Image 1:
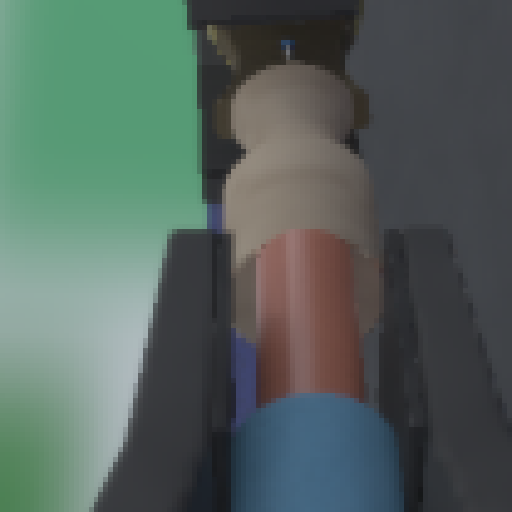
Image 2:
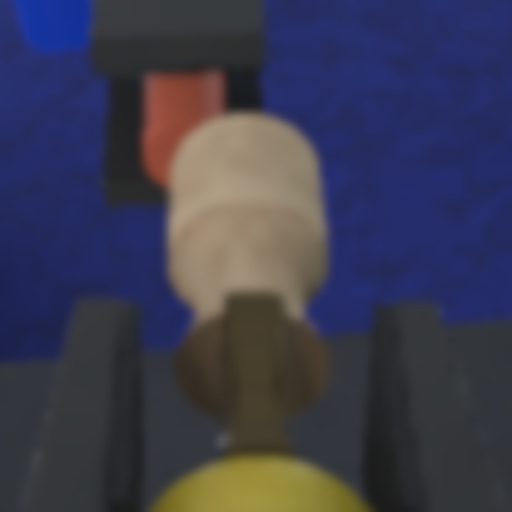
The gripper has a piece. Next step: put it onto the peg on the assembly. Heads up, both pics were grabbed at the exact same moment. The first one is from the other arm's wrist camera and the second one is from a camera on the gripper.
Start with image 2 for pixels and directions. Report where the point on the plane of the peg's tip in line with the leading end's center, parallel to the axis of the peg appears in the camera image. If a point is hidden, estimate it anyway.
[243, 157]
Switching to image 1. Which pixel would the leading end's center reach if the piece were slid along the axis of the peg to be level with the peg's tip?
[307, 319]
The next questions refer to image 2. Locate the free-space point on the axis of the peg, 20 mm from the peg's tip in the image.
[187, 292]
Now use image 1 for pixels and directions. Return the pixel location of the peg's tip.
[305, 266]
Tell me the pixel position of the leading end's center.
[306, 299]
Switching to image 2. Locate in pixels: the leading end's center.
[244, 172]
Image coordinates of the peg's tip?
[186, 157]
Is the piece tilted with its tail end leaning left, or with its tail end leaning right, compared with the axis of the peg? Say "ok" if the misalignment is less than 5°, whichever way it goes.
ok
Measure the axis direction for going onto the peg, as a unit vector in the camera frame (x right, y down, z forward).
[-0.01, -0.48, 0.88]
